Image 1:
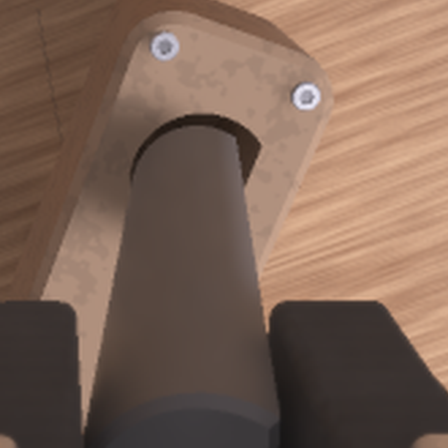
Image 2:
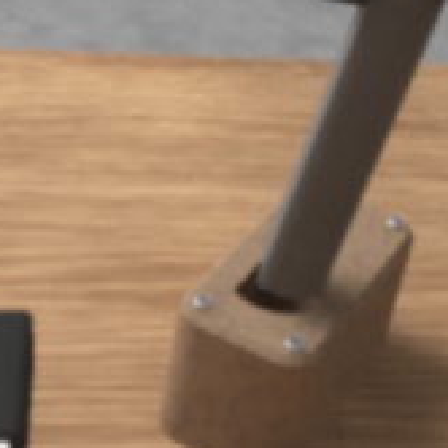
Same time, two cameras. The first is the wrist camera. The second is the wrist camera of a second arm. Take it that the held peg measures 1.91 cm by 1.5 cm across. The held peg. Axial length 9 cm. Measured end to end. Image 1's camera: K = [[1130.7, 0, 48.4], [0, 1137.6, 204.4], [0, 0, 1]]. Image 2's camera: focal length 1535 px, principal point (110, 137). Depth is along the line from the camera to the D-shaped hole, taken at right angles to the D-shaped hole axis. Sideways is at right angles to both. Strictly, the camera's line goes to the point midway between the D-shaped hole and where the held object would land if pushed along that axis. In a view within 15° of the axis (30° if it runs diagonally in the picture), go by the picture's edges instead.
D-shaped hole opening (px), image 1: (199, 182)
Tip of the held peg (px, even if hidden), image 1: (196, 187)
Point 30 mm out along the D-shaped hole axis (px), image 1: (229, 253)
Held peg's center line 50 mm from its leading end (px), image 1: (197, 312)
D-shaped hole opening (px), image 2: (276, 284)
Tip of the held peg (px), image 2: (283, 272)
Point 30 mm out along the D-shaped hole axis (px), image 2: (302, 172)
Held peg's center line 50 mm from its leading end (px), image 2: (357, 90)
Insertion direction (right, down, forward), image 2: [-0.13, 0.85, 0.52]
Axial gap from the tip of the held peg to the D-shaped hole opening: 3.7 mm
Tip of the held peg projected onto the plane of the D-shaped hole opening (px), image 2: (280, 286)
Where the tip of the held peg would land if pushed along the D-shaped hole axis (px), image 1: (193, 180)
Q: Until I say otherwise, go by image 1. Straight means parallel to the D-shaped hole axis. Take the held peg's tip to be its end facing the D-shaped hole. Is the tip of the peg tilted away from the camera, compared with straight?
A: Yes
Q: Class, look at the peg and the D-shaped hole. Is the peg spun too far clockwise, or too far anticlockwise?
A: anticlockwise
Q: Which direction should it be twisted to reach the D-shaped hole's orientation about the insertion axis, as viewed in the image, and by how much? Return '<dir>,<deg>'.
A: clockwise,20
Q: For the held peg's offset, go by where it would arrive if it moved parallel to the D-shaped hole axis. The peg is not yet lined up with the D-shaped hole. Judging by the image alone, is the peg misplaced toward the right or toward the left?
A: Toward the left
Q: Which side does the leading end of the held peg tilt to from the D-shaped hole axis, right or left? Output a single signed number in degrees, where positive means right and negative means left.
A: 6
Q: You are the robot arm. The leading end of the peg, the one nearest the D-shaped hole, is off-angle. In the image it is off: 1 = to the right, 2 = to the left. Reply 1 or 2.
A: 1
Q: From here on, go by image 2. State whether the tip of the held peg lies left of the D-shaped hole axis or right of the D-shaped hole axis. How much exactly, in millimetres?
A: Right, 1.0 mm
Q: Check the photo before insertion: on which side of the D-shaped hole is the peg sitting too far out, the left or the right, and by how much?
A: The right, 1.0 mm
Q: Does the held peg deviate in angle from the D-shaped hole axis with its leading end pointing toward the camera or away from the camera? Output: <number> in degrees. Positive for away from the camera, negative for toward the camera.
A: 2
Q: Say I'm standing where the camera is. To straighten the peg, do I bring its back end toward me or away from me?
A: Away
